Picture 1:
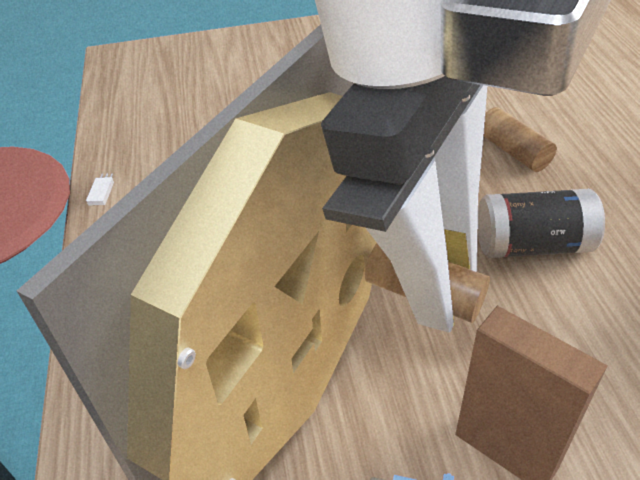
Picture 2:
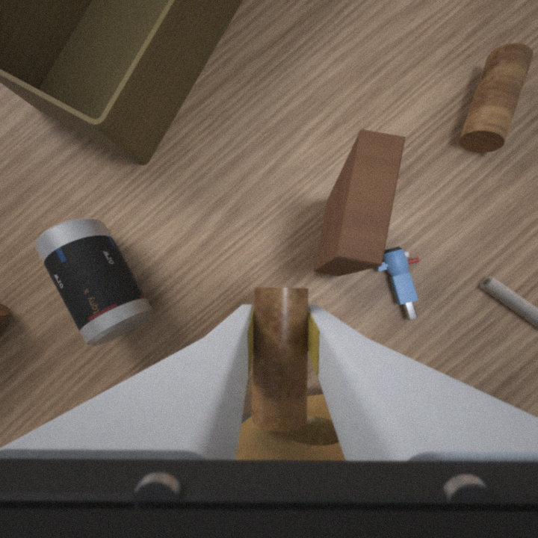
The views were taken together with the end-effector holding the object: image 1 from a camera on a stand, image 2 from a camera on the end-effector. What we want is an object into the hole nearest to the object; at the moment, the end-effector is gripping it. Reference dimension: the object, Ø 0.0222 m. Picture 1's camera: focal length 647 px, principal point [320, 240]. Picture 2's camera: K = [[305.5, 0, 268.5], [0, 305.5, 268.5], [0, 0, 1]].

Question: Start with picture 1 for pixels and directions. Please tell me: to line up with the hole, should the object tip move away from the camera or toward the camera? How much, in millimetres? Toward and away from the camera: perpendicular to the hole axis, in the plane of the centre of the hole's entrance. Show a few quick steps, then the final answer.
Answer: Picture 1: tip at [375, 260], hole at [352, 280]
Picture 2: tip at [279, 418], hole at [313, 429]
Let g be the gap along the axis, d the offset away from picture 1's camera, and s the offset downward in picture 1
s ≈ -13.1 mm
In picture 1 it looks 6.7 mm out along the axis: 0.95 g + 0.32 d + 0.01 s = 6.7
In picture 2 it looks -13.6 mm across the axis (right is positive): -0.69 d + 0.72 s = -13.6
Solving: g = 5.2 mm, d = 6.0 mm
Answer: Toward, 6.0 mm
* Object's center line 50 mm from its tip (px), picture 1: [476, 298]
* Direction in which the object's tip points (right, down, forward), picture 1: [-0.87, -0.33, 0.38]
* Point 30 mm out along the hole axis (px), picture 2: [314, 354]
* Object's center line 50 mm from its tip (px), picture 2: [281, 293]
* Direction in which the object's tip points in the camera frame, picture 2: [-0.02, 1.00, -0.07]
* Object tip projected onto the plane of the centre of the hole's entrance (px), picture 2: [279, 432]
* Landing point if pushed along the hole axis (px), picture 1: [365, 256]
